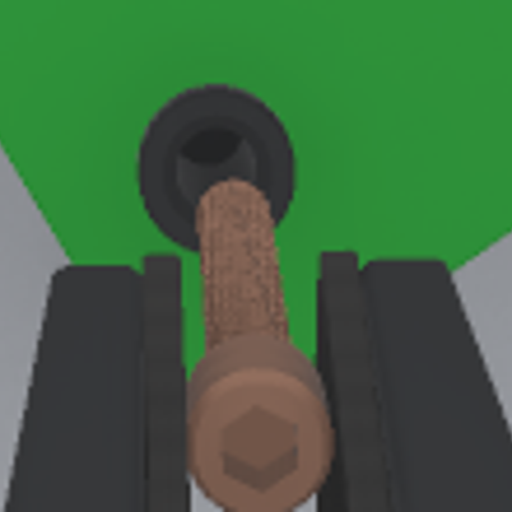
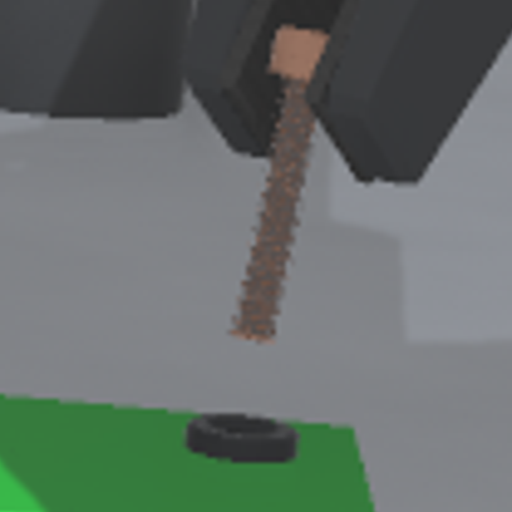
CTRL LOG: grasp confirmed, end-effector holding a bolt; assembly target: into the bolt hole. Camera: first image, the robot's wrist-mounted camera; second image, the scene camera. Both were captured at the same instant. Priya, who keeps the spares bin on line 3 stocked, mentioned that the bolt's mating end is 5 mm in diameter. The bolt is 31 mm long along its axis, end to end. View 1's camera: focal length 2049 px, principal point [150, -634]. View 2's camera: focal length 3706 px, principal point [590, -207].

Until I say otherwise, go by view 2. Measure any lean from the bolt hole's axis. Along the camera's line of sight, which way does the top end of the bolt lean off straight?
Away from the camera
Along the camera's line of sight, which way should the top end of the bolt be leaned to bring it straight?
Toward the camera
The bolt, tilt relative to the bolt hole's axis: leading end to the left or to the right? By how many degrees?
left, 5 degrees
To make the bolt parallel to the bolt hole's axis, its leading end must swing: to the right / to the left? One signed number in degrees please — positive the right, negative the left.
5
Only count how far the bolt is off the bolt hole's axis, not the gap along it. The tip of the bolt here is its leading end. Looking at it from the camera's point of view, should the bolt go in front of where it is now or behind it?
front
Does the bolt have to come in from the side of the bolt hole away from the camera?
Yes
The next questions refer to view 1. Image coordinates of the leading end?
[234, 215]
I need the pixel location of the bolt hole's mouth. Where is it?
[217, 173]
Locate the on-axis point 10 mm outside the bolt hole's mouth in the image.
[223, 202]
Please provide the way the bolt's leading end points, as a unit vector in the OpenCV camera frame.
[0.00, 0.03, 1.00]
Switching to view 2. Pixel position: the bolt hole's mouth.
[243, 425]
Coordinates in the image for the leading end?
[252, 338]
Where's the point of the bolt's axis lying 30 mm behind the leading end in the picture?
[313, 44]
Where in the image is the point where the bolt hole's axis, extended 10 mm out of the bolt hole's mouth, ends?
[255, 327]
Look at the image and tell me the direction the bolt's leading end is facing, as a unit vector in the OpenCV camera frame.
[-0.20, 0.97, -0.11]
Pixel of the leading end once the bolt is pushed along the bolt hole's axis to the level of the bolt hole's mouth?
[242, 422]
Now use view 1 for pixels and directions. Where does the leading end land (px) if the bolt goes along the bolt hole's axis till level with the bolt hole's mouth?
[228, 189]
